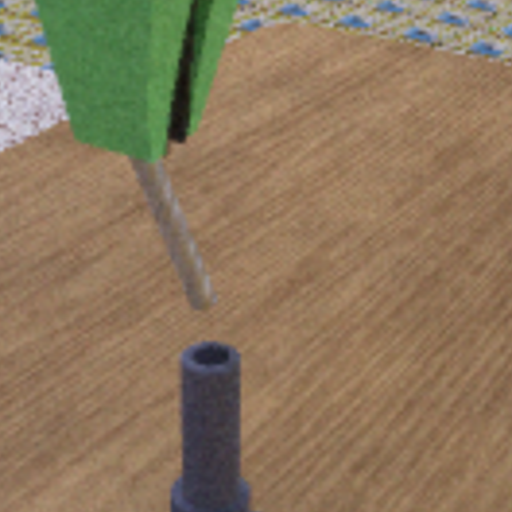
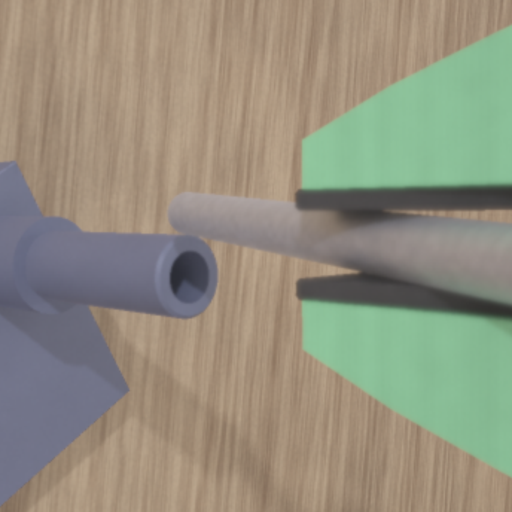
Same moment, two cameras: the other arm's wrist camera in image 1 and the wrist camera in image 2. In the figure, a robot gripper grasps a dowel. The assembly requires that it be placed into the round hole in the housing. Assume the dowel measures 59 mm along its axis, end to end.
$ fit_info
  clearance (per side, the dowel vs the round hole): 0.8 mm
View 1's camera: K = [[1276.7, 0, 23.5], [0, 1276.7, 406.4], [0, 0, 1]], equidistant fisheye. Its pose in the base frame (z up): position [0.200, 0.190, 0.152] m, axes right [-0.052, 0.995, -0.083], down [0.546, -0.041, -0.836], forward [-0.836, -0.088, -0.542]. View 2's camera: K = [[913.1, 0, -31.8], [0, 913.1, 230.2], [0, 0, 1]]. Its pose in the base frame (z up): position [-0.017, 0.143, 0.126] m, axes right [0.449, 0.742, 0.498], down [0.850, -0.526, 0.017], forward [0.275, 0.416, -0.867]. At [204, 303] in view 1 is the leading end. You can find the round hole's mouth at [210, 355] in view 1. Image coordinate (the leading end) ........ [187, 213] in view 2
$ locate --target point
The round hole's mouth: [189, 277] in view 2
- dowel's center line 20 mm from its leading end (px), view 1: [159, 193]
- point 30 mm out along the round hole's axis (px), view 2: [436, 298]
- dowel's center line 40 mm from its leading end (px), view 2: [431, 250]
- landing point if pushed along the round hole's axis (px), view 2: [158, 213]
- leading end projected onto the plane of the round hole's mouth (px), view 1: [205, 328]

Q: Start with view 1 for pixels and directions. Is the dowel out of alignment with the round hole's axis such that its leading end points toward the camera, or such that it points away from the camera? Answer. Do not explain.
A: toward

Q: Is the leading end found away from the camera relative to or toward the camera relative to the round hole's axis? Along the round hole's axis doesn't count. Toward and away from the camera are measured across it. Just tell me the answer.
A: away

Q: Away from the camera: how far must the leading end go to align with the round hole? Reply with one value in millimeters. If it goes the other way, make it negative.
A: -8.7

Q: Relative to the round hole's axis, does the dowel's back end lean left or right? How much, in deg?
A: left, 20.1°

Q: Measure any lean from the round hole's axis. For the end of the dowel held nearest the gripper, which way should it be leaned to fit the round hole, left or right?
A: right
